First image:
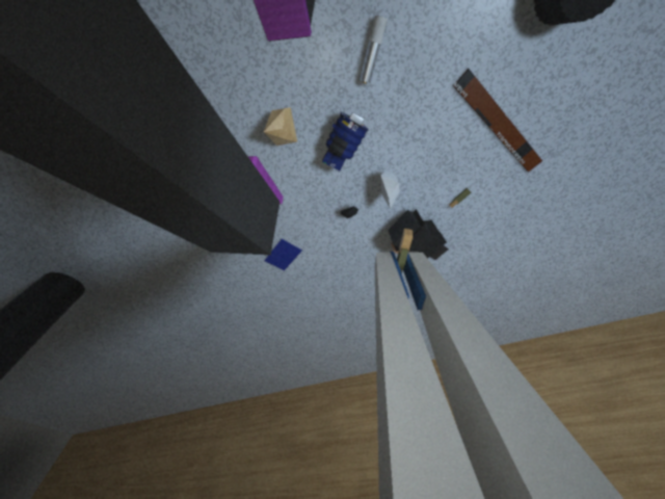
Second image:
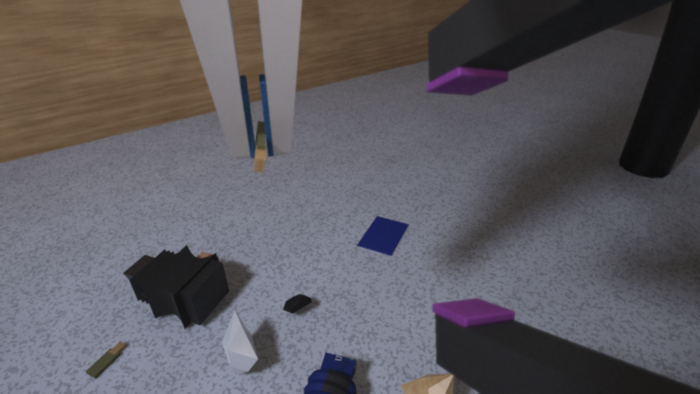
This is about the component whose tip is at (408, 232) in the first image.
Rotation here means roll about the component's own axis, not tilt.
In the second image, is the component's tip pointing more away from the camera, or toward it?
Toward

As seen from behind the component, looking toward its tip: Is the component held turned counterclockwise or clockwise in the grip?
Counterclockwise
